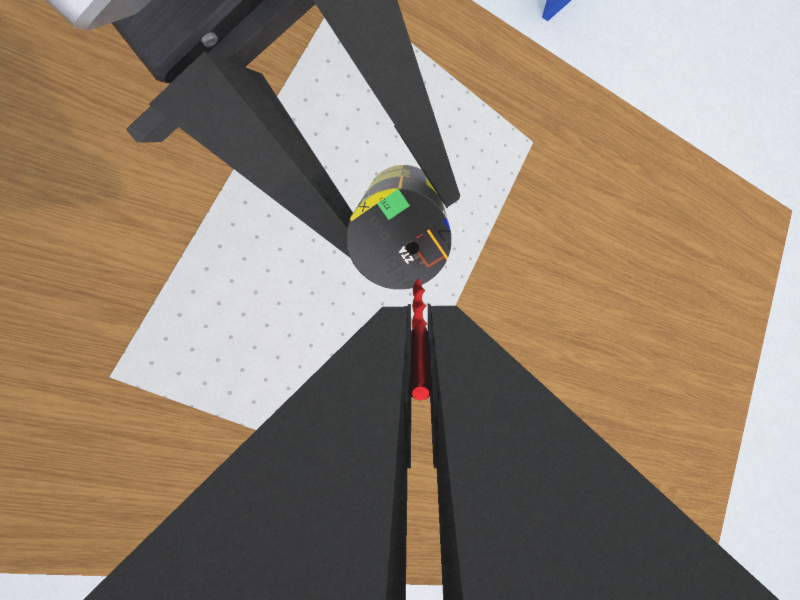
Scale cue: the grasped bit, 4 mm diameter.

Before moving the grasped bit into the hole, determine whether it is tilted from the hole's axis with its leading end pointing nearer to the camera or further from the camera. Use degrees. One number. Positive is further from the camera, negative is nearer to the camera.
0

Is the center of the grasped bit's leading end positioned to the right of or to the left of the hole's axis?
Right

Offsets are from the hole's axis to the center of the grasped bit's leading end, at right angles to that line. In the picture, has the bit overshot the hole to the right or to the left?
It has overshot to the right.

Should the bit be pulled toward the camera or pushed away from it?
pulled

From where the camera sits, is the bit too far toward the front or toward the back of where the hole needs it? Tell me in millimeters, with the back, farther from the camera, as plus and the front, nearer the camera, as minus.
+8.7 mm
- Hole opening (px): (412, 248)
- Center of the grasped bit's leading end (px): (418, 284)
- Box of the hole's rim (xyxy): [405, 242, 419, 254]
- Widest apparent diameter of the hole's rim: 13 px
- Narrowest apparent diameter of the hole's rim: 13 px
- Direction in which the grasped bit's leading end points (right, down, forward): [0.02, -0.41, 0.91]
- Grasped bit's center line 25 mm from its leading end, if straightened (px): (419, 324)
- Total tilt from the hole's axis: 0 deg
